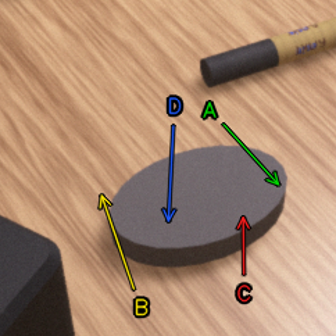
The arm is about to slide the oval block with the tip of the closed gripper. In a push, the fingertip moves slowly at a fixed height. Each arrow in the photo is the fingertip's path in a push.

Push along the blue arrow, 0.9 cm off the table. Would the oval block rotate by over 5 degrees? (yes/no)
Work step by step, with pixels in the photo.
The push goes from (173, 125) to (168, 220).
In the photo, it goes mostly down.
The center of mass is at (199, 204).
The push's line passes left of the center of mass.
Pushing down, left of the center of mass, turns it counterclockwise.
Answer: yes
